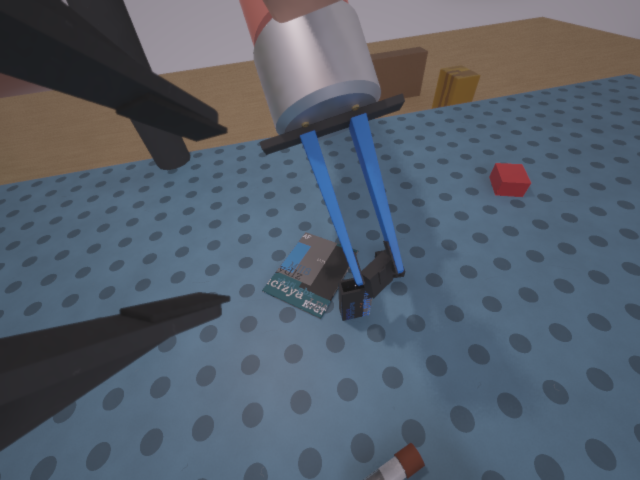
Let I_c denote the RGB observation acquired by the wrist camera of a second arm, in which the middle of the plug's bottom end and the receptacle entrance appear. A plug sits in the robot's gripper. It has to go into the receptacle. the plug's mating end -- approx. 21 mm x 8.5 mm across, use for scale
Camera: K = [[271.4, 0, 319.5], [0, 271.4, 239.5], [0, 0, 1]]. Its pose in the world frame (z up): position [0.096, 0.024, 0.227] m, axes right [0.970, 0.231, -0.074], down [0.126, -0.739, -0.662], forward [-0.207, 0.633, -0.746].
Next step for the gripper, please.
Swing the plug's top 9° right and 4° away from the camera, pivoting on its bottom. Roll it 29° clockwise, as seen from its top. Shift the plug 17.9 mm left. Then push it straight in.

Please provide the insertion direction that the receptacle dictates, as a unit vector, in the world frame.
[0.00, 0.00, -1.00]

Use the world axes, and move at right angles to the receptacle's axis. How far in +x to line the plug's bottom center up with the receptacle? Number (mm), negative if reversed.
-17.8

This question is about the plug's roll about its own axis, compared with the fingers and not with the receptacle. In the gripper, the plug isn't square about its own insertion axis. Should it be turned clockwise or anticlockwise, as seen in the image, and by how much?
clockwise, 29°

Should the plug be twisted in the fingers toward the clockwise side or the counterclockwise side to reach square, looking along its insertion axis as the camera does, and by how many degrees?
the clockwise side, 29 degrees

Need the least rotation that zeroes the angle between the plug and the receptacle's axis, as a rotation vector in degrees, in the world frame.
[-4, 8, 0]

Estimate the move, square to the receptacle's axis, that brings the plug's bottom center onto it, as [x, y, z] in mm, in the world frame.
[-17.8, -0.6, 0.0]
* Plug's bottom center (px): [379, 286]
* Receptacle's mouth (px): [355, 284]
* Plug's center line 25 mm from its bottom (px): [376, 268]
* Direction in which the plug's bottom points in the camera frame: [0.23, 0.62, 0.75]
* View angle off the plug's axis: 29°
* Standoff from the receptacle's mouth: 1.9 mm
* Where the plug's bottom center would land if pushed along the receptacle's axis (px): [378, 287]
